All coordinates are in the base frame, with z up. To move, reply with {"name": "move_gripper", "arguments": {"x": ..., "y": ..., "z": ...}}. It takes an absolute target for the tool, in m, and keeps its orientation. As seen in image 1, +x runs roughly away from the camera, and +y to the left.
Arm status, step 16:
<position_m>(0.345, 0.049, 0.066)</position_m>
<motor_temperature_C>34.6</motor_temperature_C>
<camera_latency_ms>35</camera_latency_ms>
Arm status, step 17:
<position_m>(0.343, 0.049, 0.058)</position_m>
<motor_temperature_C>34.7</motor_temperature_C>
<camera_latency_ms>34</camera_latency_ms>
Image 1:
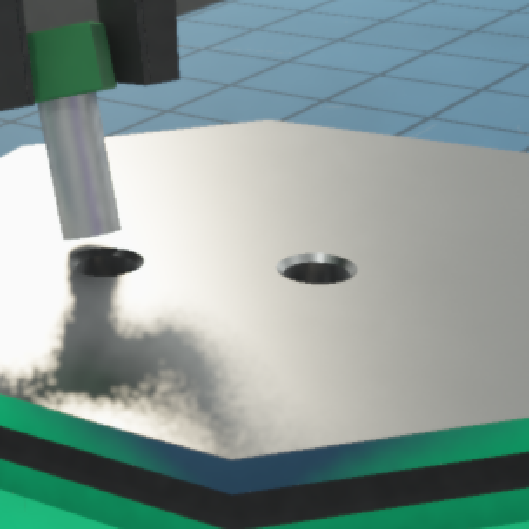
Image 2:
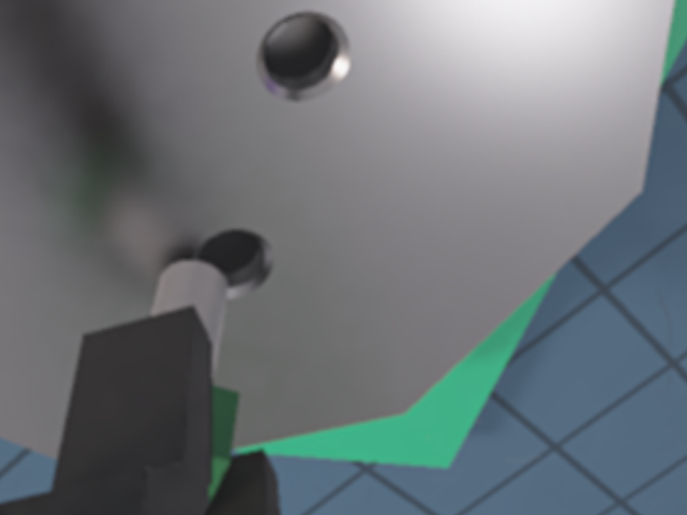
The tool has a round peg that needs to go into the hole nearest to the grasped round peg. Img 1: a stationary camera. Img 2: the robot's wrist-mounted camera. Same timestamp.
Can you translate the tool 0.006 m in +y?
{"name": "move_gripper", "arguments": {"x": 0.343, "y": 0.055, "z": 0.058}}

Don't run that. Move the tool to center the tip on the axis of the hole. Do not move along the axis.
{"name": "move_gripper", "arguments": {"x": 0.336, "y": 0.047, "z": 0.058}}

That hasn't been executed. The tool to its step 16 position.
{"name": "move_gripper", "arguments": {"x": 0.345, "y": 0.049, "z": 0.066}}
